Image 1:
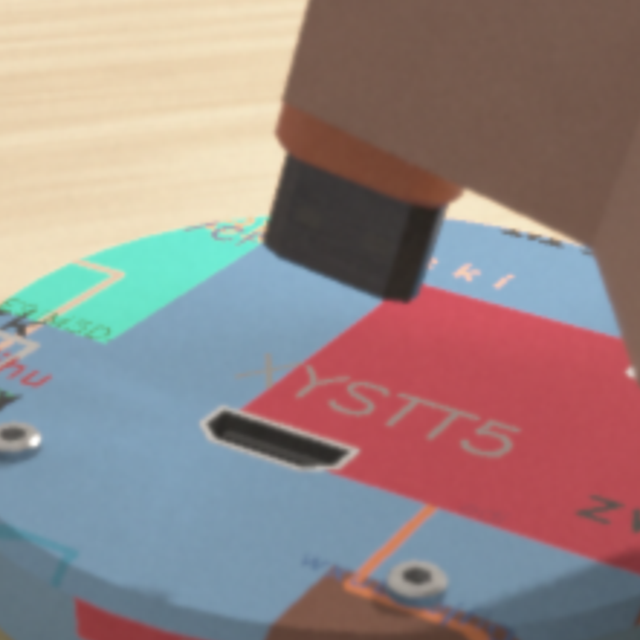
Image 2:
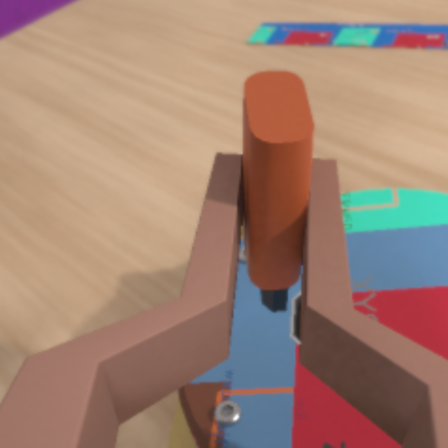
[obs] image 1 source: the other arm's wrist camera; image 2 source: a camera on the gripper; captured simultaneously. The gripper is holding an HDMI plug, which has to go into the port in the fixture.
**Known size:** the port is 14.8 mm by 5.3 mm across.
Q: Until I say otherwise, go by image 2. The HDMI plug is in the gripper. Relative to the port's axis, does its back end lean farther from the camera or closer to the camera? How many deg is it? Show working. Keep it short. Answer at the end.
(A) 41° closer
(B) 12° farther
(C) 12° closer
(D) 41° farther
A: If it were straight, the HDMI plug would be seen about 45° from end-on
It's seen about 33° from end-on
Its back end leans 45 - 33 = 12° closer to the camera, so its tip points farther from the camera
So: C

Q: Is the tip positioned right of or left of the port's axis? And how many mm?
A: 5.5 mm left

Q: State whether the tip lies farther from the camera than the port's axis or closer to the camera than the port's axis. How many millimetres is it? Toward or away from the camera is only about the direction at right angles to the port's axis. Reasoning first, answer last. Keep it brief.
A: Image 2: tip at x=269, y=281, port at x=305, y=316
Image 1: tip at x=336, y=273, port at x=272, y=441
Let g be the gap along the axis, d the offset away from image 2's camera, and s the offset to the right in image 2
s ≈ -5.5 mm
In image 2 it looks 8.0 mm out along the axis: 0.66 g + 0.75 d + 0.02 s = 8.0
In image 1 it looks 5.4 mm across the axis (right is positive): -0.95 d + 0.33 s = 5.4
Solving: g = 20.9 mm, d = -7.6 mm
So: 7.6 mm closer

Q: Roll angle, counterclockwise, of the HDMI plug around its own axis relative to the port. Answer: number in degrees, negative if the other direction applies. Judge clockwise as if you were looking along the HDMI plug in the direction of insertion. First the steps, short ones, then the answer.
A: Across its tip, its midline runs from x=258, y=282 to x=281, y=280
Matched to the port, that would run from x=258, y=280 to x=281, y=281
So it's rolled about 11° counterclockwise
So: +11

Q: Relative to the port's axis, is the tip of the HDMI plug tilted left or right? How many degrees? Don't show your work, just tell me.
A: 10° left

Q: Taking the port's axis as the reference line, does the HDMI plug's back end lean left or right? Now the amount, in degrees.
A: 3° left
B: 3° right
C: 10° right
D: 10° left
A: C
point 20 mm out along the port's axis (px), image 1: x=273, y=243
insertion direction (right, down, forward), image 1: [-0.02, 0.76, 0.65]
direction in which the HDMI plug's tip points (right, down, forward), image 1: [-0.28, 0.79, 0.55]
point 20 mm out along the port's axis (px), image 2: x=290, y=251
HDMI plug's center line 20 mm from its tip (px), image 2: x=272, y=217
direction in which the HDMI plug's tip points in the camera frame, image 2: [-0.01, 0.69, 0.72]
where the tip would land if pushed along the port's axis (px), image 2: x=287, y=349
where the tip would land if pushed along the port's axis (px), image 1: x=329, y=483
